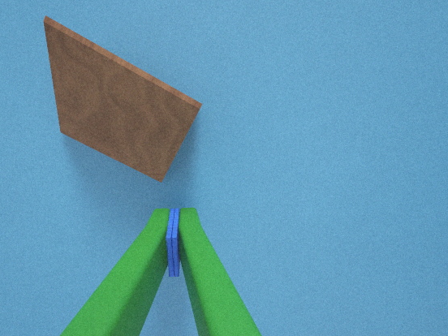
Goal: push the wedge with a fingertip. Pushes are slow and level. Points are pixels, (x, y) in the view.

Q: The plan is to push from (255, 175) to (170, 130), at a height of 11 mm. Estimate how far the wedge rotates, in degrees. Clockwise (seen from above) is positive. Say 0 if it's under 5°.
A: 0
